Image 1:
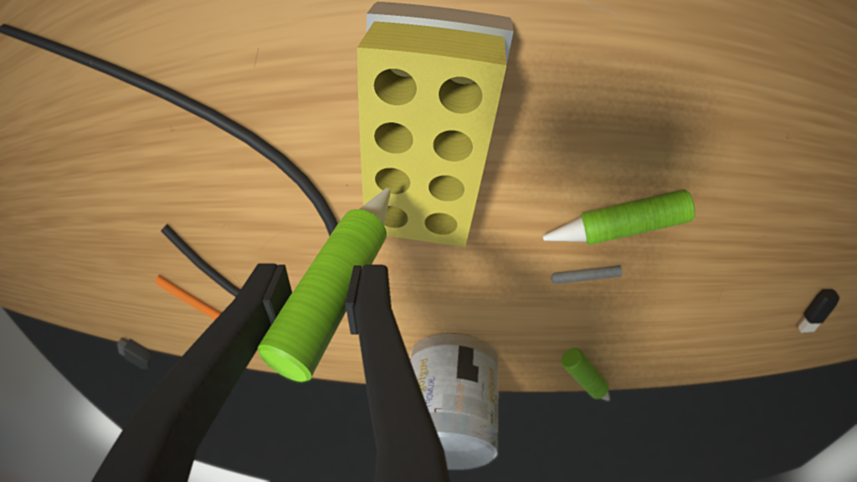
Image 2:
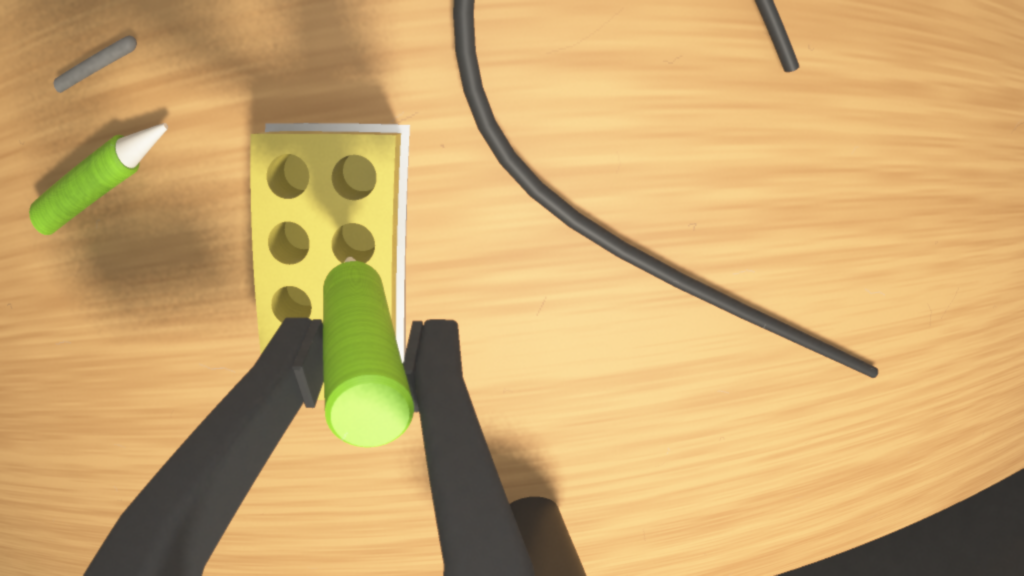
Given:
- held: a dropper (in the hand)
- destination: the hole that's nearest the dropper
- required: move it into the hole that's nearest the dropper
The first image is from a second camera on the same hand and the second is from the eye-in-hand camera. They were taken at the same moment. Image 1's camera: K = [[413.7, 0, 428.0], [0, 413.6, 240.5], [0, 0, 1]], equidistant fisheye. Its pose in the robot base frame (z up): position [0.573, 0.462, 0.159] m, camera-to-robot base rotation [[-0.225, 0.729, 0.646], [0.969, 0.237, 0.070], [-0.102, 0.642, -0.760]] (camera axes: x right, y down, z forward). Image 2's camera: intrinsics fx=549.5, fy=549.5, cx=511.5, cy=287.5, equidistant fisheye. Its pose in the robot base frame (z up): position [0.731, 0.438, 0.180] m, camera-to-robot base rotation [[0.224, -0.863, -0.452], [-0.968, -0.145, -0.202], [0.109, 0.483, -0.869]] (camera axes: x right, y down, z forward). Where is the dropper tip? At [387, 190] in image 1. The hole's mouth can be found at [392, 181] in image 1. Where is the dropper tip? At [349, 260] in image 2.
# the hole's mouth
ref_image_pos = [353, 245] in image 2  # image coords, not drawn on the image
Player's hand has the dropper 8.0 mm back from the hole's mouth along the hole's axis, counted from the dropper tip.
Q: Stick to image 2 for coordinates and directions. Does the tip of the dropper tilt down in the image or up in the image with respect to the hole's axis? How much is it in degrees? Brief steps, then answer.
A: Tip at [349, 260]
50 mm back along its center line: [360, 346]
If it were straight, that would be at [312, 325]
The difference has a component of 25.3 px down in the image
At about 4.52 px/mm, that's 25.3 / 4.52 = 5.6 mm
Its back end leans asin(5.6 / 50) = 6° that way, so its tip points up in the image
Answer: up, 6°

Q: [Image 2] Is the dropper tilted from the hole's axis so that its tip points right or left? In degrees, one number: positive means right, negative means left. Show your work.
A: Tip at [349, 260]
50 mm back along its center line: [360, 346]
If it were straight, that would be at [312, 325]
The difference has a component of 43.2 px right
At about 4.69 px/mm, that's 43.2 / 4.69 = 9.2 mm
Its back end leans asin(9.2 / 50) = 11° that way, so its tip points left
Answer: -11

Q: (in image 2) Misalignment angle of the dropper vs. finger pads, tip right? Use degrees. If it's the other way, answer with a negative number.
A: -18

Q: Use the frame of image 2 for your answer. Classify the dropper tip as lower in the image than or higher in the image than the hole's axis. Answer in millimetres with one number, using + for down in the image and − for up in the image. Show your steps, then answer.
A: Tip at [349, 260], hole at [353, 245]
Gap along the axis ≈ 8.0 mm
Pushed straight in, it lands at [354, 253]
Its miss has a component of 8.8 px down in the image
Scale that way ≈ 3.22 px/mm
Offset = 8.8 / 3.22 = 2.7 mm
Answer: 2.7

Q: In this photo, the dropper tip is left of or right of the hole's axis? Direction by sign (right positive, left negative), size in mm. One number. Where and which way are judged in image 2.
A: 0.1
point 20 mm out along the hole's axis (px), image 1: [382, 220]
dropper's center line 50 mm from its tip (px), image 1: [323, 295]
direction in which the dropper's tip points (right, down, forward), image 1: [0.30, -0.67, 0.68]
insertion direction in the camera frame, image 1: [0.12, -0.77, 0.62]
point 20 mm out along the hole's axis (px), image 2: [341, 262]
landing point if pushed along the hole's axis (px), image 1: [391, 175]
